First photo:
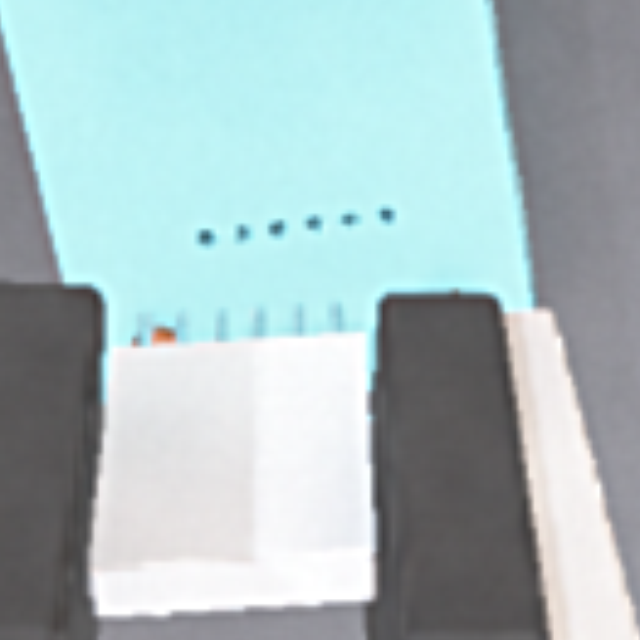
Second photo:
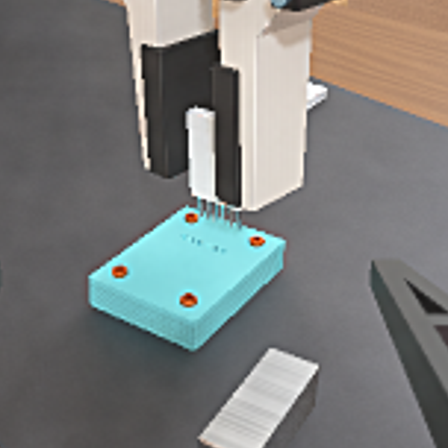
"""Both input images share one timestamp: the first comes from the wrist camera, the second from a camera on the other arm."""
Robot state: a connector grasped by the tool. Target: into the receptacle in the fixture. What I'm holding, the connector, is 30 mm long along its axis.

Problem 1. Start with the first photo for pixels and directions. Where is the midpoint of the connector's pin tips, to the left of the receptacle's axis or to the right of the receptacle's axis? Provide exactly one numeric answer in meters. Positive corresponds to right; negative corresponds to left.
-0.0029
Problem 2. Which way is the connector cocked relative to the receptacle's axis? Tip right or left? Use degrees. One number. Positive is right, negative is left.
-4
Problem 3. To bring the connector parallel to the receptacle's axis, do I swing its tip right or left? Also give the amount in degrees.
Right, 4°
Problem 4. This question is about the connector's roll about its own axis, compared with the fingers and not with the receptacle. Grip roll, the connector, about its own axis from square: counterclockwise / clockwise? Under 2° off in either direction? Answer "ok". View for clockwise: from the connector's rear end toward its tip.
Counterclockwise
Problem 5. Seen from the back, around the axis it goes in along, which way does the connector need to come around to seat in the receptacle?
Counterclockwise
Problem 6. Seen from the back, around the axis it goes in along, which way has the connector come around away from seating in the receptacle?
Clockwise
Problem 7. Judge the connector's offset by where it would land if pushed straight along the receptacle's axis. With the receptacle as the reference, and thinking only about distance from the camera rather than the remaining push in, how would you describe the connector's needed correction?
Closer to the camera
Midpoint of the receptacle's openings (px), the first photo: (296, 227)
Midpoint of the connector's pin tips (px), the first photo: (241, 311)
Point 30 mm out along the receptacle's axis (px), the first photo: (264, 478)
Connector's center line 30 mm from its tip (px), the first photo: (233, 582)
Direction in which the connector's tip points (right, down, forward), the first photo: [-0.07, -0.44, 0.89]
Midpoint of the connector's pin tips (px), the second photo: (220, 222)
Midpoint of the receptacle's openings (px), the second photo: (203, 243)
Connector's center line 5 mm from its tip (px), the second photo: (219, 205)
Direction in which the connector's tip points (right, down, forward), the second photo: [0.05, 0.88, 0.47]
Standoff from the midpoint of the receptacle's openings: 0.0072 m
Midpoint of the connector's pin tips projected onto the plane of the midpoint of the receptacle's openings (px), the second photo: (219, 244)
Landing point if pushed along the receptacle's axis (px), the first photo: (249, 257)
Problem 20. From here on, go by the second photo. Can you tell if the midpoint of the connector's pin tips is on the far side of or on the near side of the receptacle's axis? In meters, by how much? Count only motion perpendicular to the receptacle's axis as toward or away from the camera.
Near side, 0.0003 m
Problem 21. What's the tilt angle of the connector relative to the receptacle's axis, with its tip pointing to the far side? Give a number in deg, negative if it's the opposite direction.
-2
